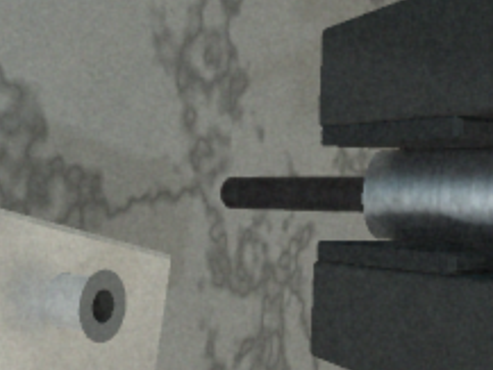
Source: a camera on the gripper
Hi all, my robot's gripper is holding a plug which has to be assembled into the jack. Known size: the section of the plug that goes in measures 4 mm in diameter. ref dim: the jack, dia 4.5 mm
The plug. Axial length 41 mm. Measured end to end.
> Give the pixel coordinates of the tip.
(226, 192)

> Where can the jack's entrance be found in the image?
(103, 306)

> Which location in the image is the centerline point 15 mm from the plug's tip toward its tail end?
(352, 194)

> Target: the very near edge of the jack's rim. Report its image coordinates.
(92, 306)

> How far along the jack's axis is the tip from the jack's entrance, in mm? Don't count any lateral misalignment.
11.6 mm

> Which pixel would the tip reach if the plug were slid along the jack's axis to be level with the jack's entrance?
(147, 191)

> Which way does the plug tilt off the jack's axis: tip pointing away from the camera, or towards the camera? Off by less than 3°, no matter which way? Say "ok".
ok

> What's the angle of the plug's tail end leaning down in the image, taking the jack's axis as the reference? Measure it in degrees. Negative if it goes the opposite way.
0

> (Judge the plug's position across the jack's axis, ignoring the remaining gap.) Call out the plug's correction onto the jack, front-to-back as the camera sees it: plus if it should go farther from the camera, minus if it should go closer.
-7.6 mm

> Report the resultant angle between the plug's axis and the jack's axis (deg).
0°
